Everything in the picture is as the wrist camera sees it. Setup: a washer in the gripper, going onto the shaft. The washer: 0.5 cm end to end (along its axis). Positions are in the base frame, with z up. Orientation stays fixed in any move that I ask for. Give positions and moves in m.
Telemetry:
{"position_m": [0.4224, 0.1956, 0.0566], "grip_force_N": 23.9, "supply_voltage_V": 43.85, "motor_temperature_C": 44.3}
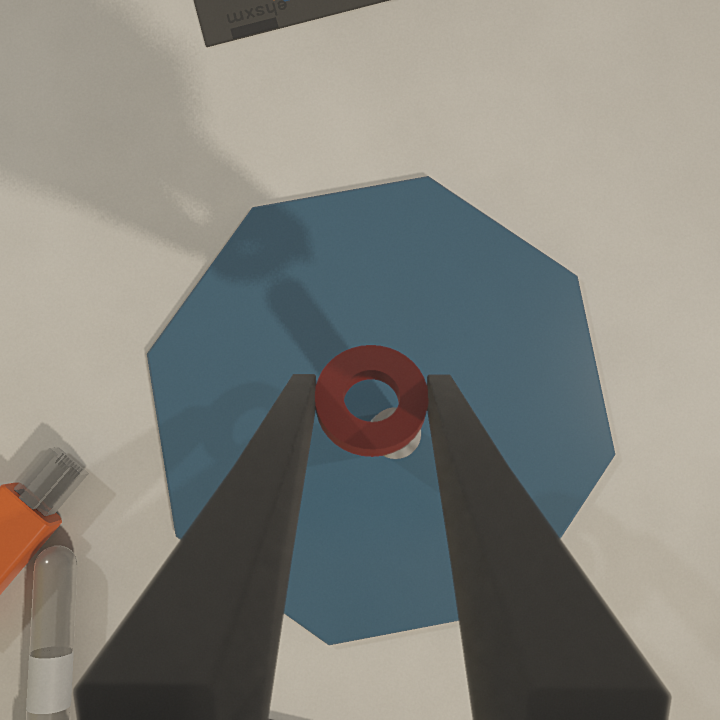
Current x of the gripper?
0.4224
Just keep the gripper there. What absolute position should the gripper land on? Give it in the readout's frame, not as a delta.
[0.4224, 0.1956, 0.0566]
